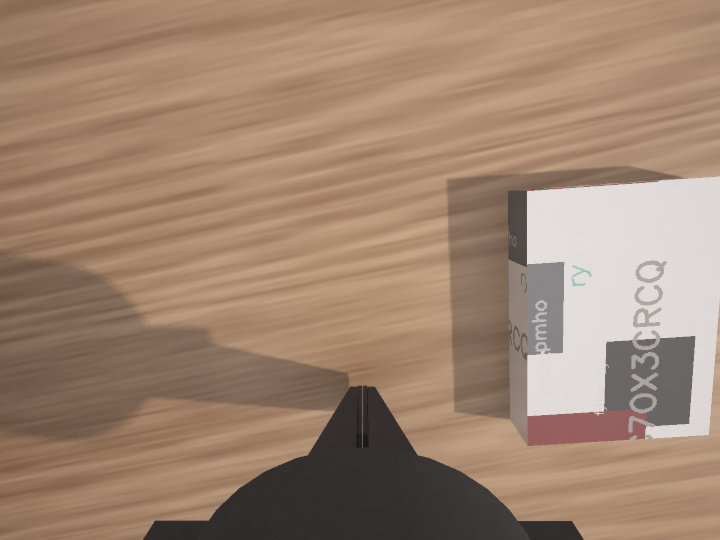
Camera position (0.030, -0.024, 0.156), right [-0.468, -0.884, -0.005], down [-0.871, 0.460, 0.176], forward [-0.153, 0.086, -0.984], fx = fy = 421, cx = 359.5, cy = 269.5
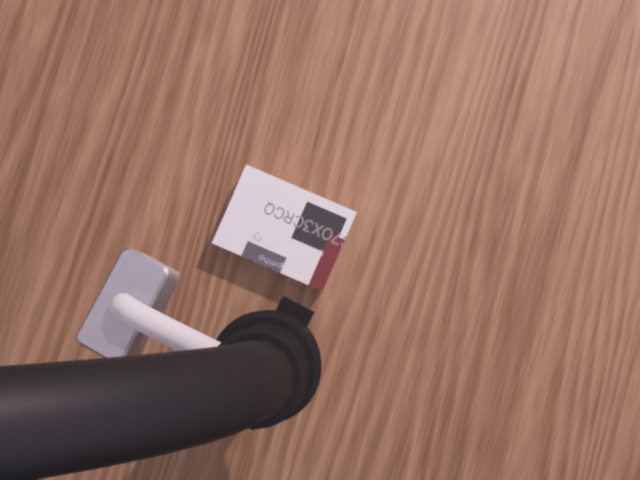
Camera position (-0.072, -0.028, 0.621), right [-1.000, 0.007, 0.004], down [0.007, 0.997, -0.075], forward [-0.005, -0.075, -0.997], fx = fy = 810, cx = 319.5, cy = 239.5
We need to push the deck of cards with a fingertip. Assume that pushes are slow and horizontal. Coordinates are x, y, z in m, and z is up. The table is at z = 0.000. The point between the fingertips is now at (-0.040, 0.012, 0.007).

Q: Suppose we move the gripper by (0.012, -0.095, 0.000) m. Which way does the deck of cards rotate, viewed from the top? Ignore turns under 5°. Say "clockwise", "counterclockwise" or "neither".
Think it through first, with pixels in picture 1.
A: The push goes from (362, 404) to (581, 262).
In picture 1, it goes mostly right.
The center of mass is at (607, 311).
The push's line passes above the center of mass.
Pushing right, above the center of mass, turns it clockwise.
Answer: clockwise
